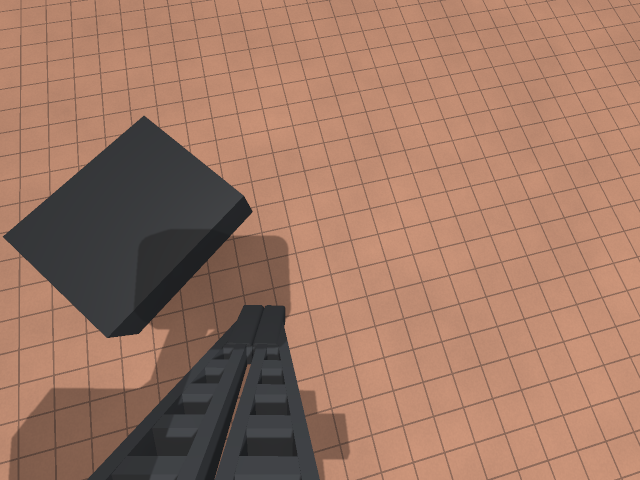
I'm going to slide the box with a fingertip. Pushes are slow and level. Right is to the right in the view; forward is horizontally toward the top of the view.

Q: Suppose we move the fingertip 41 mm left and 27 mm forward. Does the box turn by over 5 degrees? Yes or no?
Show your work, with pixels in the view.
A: The push goes from (264, 313) to (172, 248).
In the view, it goes mostly left.
The center of mass is at (141, 222).
The push's line passes through the center of mass.
Pushing left, through the center of mass, slides it with almost no turn.
Answer: No

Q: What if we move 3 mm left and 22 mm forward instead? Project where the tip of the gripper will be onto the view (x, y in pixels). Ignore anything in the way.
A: (260, 261)

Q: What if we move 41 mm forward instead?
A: (268, 219)

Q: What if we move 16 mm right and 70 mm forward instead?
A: (305, 160)

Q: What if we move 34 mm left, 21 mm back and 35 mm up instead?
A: (112, 396)

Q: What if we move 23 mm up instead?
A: (254, 314)
